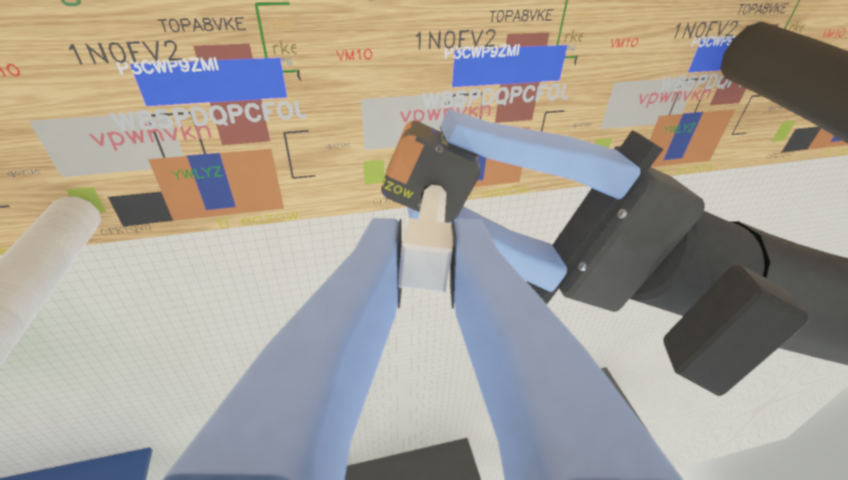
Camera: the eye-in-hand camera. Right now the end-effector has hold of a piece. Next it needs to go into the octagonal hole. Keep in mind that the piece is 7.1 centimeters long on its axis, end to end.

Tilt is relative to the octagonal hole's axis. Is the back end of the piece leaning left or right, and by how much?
Left, 2°
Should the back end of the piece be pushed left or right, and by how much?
Right, 2°
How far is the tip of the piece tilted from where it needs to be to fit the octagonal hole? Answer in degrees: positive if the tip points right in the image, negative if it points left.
+2°
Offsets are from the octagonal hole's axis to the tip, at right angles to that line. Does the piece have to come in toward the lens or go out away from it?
out
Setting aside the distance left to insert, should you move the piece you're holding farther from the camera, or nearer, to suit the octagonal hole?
Farther
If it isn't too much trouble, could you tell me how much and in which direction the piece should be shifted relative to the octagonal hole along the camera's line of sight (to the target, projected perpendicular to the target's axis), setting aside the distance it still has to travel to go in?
1.4 mm away from the camera
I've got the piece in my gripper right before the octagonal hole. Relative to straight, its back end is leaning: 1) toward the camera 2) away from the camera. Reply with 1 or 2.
1
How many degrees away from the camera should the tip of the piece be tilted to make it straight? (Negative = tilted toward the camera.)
-7°
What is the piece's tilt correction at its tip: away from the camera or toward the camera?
The tip needs 7° toward the camera.
